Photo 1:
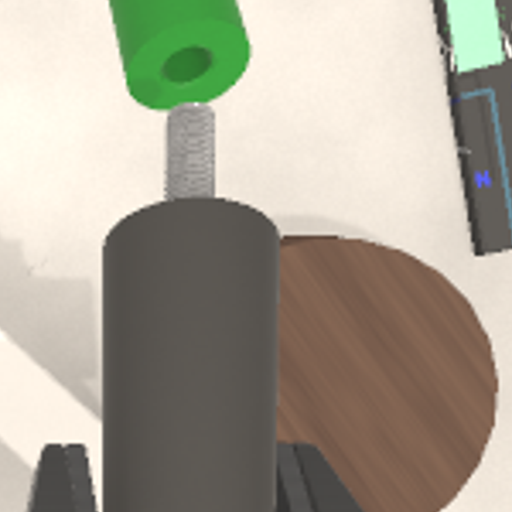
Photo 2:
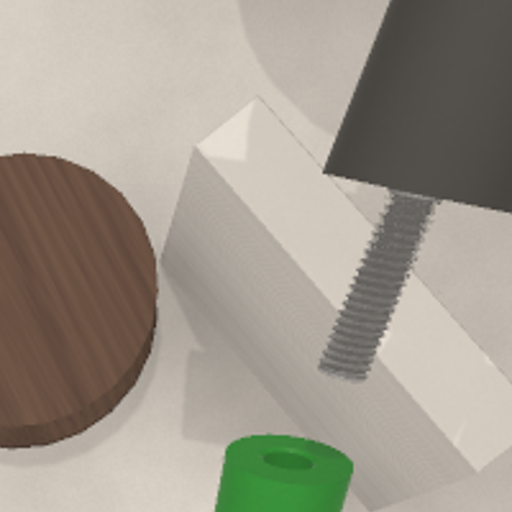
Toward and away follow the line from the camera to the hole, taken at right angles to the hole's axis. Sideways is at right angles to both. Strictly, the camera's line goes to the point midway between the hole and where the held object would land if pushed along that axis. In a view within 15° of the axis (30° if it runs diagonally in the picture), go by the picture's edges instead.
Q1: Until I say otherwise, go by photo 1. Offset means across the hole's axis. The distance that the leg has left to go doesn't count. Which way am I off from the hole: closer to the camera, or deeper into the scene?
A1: Closer to the camera.
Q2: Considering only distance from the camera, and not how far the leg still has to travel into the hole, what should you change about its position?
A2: Move it farther from the camera
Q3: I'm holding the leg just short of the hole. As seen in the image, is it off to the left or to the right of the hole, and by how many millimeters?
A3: To the left, 1 mm
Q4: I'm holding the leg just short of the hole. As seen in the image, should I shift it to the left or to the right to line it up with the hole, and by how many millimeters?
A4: To the right, 1 mm
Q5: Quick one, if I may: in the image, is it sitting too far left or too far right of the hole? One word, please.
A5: left
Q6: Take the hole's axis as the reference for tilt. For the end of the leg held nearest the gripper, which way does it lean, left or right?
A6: left
